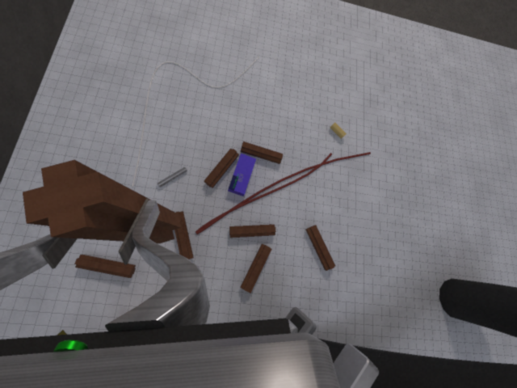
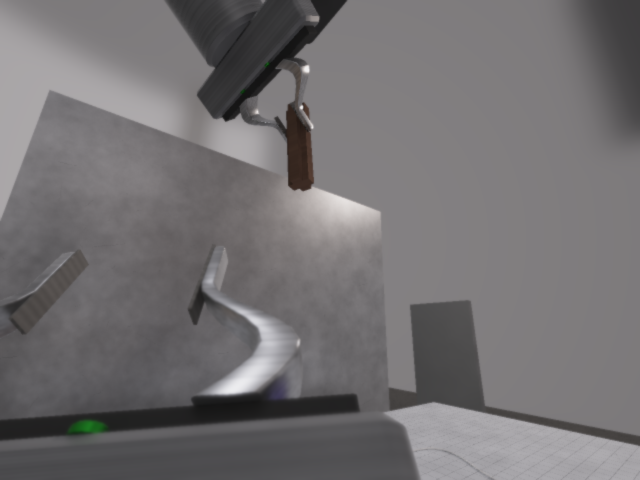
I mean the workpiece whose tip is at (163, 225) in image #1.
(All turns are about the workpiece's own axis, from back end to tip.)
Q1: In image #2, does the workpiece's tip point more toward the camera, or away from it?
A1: Toward

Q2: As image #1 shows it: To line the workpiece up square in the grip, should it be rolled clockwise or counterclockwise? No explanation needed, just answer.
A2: Clockwise

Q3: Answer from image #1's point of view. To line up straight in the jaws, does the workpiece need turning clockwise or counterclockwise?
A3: Clockwise
